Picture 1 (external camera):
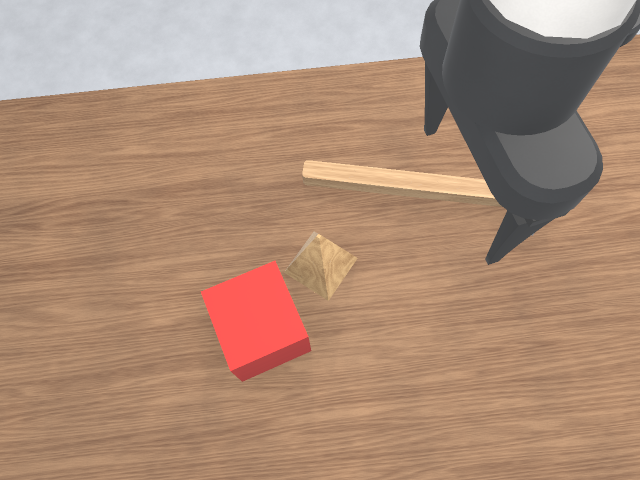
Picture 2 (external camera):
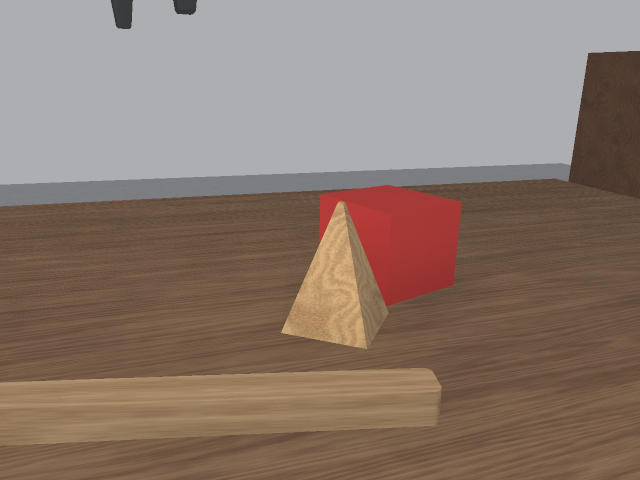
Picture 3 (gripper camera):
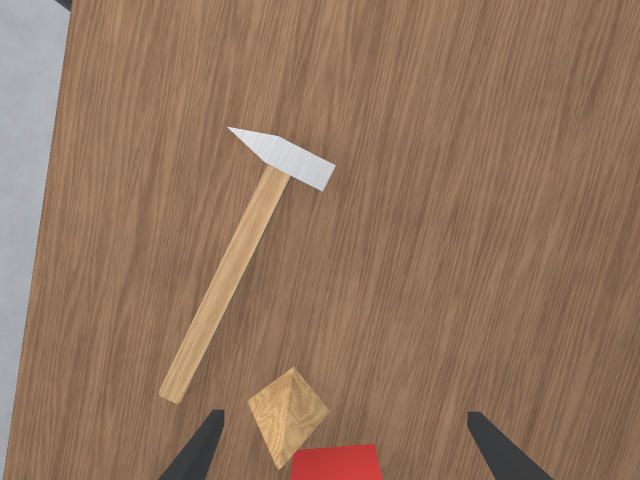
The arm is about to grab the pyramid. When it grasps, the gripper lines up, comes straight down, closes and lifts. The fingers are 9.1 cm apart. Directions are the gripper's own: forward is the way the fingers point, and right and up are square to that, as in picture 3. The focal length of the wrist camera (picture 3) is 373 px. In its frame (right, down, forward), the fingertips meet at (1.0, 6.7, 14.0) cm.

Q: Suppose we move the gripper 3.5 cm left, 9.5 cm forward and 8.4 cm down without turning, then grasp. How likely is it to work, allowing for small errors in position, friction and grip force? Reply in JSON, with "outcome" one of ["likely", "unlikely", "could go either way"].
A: {"outcome": "could go either way"}

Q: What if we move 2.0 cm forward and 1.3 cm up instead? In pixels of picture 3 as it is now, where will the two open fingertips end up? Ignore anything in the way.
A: (236, 359) and (450, 361)

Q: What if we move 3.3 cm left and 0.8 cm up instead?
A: (136, 395) and (380, 397)
